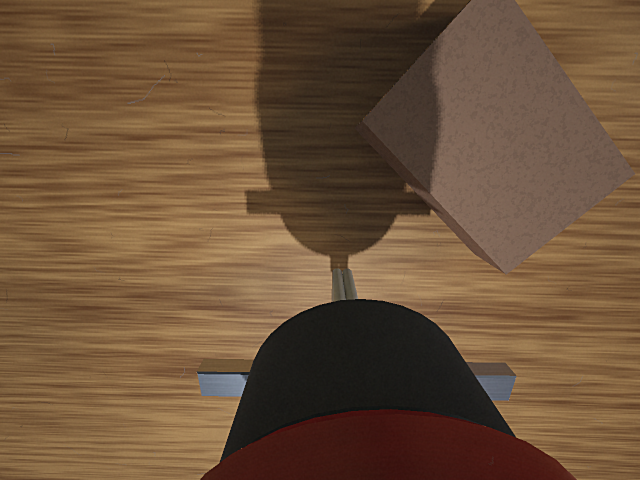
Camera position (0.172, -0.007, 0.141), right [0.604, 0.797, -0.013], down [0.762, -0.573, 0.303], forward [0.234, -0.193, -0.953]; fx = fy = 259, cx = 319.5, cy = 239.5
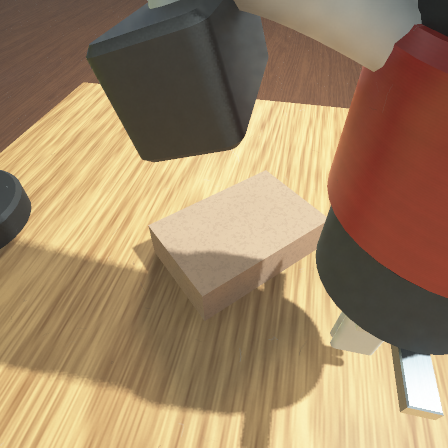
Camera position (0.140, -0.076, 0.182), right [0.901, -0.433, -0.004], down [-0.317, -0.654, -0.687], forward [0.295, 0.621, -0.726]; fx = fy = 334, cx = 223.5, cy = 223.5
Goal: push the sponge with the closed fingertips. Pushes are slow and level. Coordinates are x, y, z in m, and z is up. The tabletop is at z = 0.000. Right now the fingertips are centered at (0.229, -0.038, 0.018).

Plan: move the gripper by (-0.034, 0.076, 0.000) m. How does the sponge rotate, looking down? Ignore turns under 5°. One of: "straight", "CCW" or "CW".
CW

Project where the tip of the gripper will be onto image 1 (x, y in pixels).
(435, 136)
